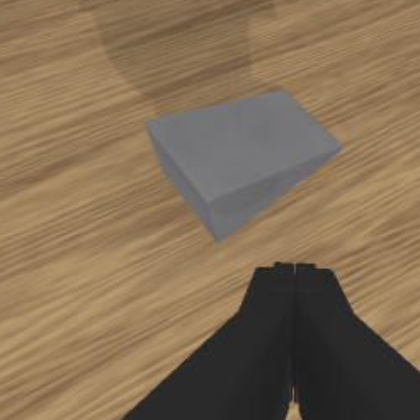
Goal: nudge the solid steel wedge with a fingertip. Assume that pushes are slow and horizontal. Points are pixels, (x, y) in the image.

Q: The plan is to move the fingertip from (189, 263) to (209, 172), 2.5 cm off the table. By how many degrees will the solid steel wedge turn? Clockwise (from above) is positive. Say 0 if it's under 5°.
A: 0
